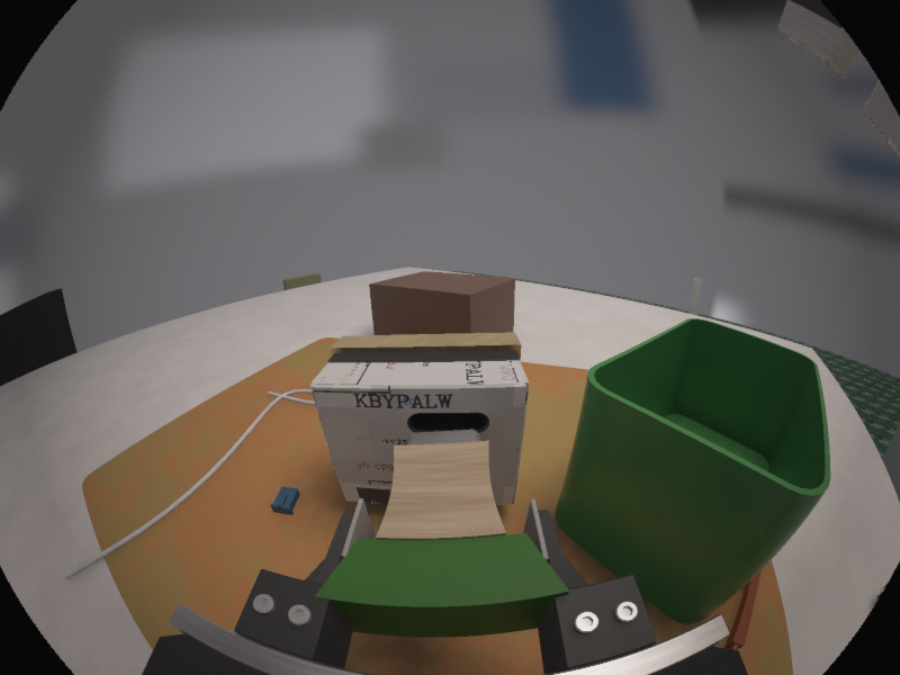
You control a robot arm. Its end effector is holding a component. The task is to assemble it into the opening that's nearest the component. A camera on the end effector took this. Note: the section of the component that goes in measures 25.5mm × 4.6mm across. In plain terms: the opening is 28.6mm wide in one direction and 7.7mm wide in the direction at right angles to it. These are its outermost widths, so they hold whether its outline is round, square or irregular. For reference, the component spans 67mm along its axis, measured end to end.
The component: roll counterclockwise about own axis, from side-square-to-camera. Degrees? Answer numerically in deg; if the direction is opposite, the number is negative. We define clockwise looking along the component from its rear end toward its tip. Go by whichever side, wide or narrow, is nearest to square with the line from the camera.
4

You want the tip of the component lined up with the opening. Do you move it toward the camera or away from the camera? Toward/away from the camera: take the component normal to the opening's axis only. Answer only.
toward

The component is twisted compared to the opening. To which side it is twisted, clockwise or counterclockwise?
Counterclockwise

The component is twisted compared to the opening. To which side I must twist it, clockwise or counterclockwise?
Clockwise

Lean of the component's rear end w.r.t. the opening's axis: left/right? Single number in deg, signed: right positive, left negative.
2

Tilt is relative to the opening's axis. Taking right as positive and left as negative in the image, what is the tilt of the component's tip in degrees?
-2°

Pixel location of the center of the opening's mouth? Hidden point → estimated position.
[448, 423]

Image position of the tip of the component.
[443, 436]

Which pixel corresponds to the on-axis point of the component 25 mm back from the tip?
[443, 487]

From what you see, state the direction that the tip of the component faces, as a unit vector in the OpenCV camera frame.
[-0.01, -0.35, 0.94]

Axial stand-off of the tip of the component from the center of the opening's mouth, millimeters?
5.9 mm

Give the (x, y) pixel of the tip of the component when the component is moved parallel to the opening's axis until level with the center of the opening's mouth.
[444, 426]

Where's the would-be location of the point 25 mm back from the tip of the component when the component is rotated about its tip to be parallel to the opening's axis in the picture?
[440, 487]
